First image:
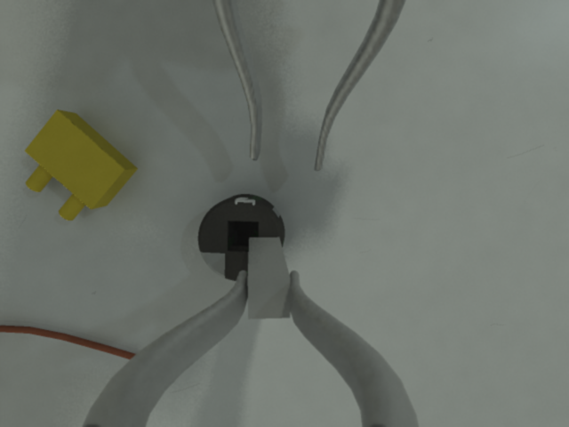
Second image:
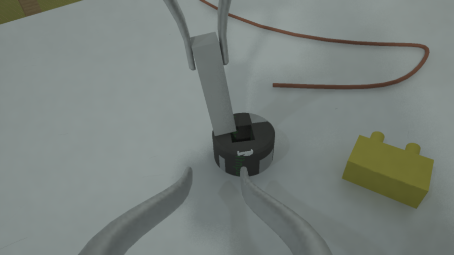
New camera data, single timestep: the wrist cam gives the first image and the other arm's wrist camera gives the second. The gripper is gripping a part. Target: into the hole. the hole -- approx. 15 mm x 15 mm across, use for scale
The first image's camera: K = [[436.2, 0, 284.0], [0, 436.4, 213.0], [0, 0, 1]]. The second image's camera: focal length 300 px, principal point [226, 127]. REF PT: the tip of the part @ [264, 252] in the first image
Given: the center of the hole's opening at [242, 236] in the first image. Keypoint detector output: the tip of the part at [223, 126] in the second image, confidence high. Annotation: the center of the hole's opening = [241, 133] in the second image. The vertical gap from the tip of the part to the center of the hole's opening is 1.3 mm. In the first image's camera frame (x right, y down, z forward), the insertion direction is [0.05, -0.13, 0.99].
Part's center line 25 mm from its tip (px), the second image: [217, 96]
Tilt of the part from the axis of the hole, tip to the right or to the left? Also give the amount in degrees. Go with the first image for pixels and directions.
Left, 7°
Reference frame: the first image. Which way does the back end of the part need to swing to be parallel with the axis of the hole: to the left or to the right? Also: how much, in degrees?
Left, 7°
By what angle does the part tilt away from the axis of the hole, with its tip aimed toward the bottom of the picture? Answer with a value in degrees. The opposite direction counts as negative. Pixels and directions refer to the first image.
-2
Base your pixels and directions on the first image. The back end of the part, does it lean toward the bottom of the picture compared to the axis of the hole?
Yes
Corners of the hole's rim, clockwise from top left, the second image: [229, 127], [250, 124], [255, 139], [232, 142]
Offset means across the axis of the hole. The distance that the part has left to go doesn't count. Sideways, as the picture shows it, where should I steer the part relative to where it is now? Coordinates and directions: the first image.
Further left
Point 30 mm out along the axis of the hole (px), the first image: [232, 249]
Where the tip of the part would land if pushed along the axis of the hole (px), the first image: [264, 251]
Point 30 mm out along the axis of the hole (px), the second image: [241, 96]
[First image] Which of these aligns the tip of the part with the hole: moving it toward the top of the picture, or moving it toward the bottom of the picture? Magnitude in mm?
Up, 7.4 mm
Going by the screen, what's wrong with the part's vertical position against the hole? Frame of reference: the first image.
It's low
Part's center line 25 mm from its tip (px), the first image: [265, 266]
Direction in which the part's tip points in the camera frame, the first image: [-0.07, -0.17, 0.98]
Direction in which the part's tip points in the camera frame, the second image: [0.17, 0.75, 0.64]
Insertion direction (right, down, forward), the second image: [0.04, 0.75, 0.67]
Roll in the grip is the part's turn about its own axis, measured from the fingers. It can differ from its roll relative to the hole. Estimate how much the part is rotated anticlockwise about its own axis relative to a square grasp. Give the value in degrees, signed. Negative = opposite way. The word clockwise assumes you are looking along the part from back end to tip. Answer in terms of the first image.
0
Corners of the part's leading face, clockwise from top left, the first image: [249, 237], [279, 237], [279, 266], [249, 266]
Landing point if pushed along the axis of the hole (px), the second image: [224, 128]
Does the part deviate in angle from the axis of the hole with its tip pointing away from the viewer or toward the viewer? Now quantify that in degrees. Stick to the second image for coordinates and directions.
Toward, 1°
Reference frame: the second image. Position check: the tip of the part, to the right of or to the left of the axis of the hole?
Left
